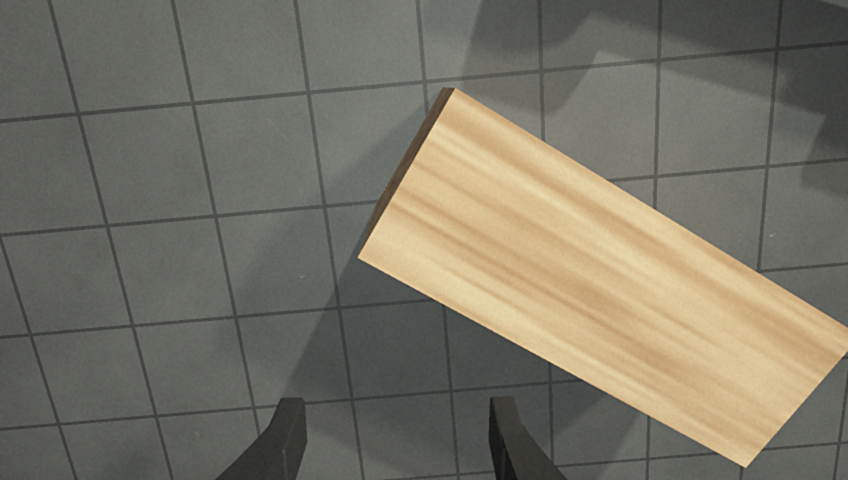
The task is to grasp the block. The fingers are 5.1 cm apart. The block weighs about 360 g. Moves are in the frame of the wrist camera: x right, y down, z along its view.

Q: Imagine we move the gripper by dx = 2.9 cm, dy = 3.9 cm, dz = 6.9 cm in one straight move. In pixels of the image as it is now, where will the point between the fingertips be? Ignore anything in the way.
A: (476, 458)

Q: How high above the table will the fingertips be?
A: 3.8 cm

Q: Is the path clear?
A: Yes

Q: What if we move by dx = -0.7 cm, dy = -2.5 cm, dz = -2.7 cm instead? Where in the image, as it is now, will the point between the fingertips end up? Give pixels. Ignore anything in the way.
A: (363, 349)

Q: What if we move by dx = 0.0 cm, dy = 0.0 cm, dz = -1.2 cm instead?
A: (395, 435)

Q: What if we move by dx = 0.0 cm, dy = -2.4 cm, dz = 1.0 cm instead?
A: (399, 328)

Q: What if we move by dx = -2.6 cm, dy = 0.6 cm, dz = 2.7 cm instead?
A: (321, 409)

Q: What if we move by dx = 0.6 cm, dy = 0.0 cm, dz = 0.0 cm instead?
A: (420, 420)

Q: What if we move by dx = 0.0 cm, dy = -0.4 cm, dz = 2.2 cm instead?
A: (401, 384)

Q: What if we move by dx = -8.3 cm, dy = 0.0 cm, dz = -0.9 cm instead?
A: (78, 431)
